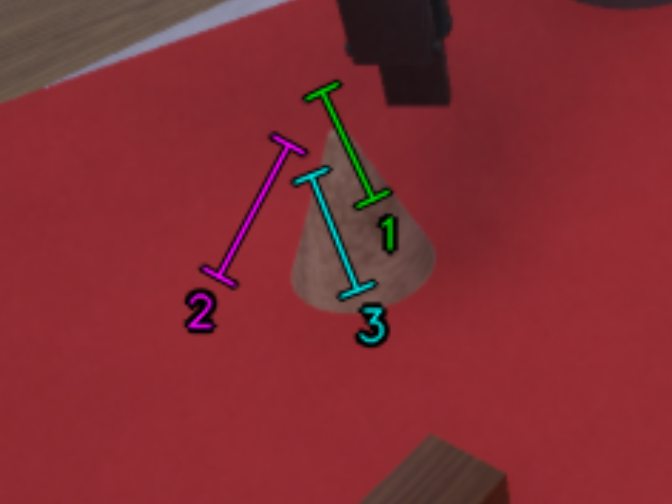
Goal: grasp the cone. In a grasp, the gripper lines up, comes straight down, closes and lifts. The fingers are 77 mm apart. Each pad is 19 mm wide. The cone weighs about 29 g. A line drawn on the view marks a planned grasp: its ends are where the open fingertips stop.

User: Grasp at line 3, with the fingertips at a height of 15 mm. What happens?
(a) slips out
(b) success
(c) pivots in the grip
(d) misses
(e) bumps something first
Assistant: b
